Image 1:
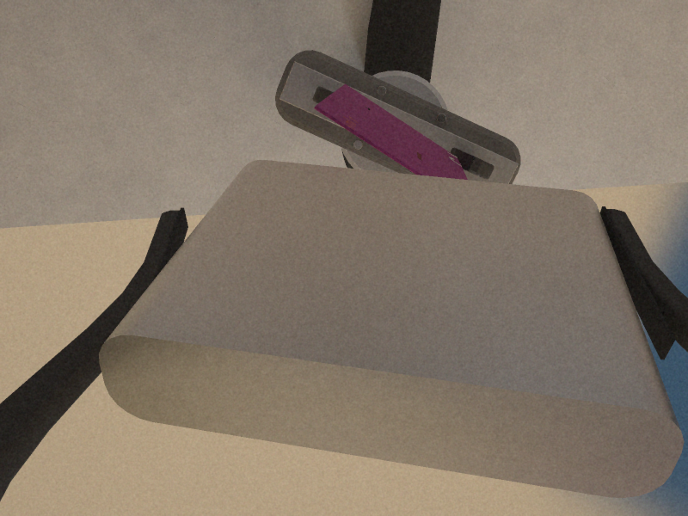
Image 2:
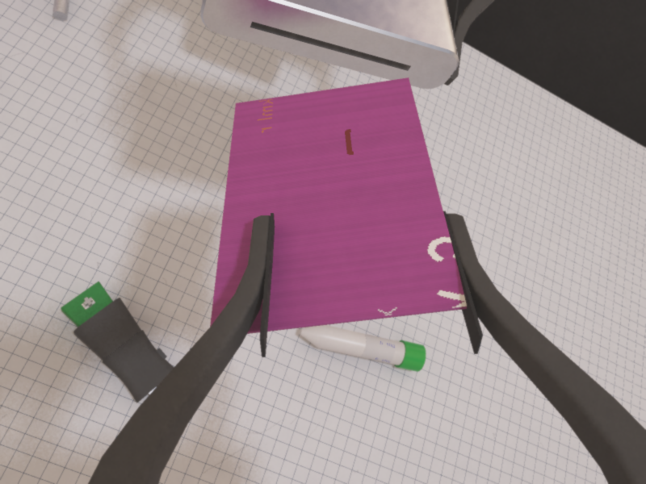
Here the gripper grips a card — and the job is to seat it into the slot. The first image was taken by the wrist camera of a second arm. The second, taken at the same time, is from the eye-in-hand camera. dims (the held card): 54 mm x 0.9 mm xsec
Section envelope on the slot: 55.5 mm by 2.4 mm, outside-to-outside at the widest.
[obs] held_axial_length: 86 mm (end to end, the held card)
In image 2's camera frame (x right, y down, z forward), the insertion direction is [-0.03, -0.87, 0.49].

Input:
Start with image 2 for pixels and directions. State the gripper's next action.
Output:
Swing the card's tail end 13.3 degrees further from the camera, pivoting on its tip. Roll it 28.7 degrees clockwise, as seen from its tail end. Move the card 5 mm to the right. Then slide it straight in.

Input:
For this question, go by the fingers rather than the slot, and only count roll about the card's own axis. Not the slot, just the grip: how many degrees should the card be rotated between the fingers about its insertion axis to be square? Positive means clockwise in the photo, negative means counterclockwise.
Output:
8.4°

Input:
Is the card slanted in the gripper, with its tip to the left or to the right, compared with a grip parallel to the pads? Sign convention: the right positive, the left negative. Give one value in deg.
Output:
-1.2

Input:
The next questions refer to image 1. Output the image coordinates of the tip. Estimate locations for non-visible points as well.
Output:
(400, 162)

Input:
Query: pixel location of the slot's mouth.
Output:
(409, 201)

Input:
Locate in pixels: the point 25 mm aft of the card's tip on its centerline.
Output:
(400, 147)

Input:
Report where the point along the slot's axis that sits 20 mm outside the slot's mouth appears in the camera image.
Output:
(416, 168)

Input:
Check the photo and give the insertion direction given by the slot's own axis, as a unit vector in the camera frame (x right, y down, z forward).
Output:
[-0.18, 0.53, -0.83]

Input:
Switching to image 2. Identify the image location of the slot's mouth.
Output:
(334, 47)

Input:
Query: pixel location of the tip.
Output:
(321, 91)

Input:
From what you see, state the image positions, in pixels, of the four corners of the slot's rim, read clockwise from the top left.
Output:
(252, 21), (411, 66), (407, 70), (250, 27)

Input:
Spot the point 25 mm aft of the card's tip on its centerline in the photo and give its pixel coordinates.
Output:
(324, 141)

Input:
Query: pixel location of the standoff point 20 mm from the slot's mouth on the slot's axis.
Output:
(337, 93)

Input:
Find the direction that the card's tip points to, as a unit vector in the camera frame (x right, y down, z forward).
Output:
[-0.04, -0.74, 0.67]

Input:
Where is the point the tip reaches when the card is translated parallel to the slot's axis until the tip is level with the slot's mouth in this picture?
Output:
(319, 48)

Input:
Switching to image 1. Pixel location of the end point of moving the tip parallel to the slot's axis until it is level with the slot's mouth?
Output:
(392, 192)

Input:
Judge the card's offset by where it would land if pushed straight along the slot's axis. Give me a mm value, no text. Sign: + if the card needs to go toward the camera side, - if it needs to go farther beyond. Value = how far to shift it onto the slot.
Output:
-1

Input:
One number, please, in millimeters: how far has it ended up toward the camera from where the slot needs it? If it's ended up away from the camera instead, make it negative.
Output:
+1 mm
